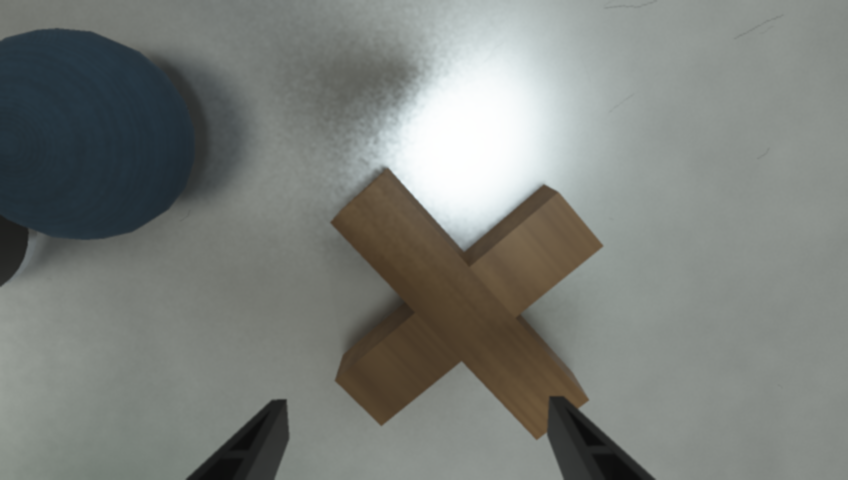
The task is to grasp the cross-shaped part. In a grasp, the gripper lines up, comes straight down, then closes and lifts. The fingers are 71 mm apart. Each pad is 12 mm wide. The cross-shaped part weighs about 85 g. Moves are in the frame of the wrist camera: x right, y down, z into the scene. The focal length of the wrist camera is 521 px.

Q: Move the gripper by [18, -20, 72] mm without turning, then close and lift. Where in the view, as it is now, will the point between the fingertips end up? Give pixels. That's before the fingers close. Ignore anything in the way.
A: [464, 308]

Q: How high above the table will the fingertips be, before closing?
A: 15 mm

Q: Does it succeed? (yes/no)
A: yes
